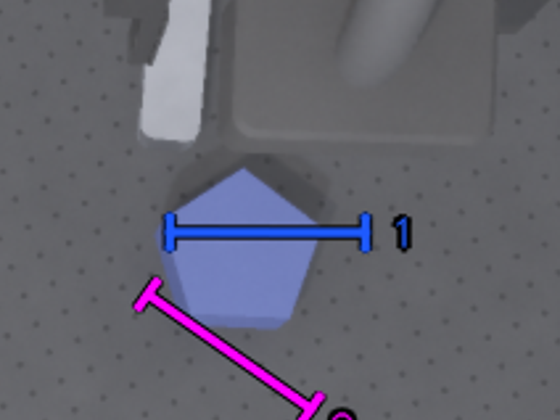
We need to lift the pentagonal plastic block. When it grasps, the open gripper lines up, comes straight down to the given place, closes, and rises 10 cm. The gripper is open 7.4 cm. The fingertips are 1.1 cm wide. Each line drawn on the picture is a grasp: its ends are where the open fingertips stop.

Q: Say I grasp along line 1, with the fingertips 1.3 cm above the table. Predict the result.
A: A finger hits the pentagonal plastic block on the way in.
